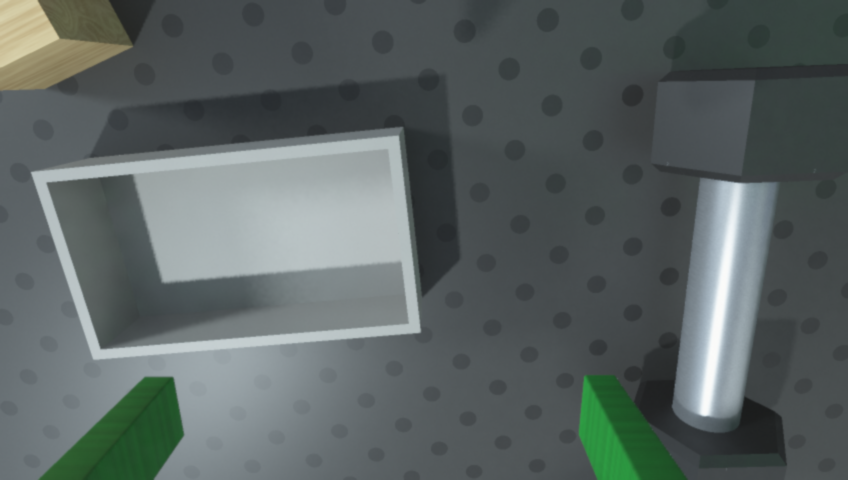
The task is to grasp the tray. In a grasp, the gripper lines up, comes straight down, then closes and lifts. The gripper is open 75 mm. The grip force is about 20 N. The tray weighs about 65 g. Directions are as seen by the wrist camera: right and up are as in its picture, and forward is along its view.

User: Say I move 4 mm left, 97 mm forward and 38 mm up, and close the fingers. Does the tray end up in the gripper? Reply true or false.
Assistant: true

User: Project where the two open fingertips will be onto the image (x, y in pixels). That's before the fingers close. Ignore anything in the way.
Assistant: (292, 221) and (491, 220)

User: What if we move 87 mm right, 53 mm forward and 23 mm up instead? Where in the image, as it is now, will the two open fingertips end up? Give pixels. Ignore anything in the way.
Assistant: (565, 267) and (827, 265)

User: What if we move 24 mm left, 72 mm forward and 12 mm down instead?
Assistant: (211, 371) and (439, 370)
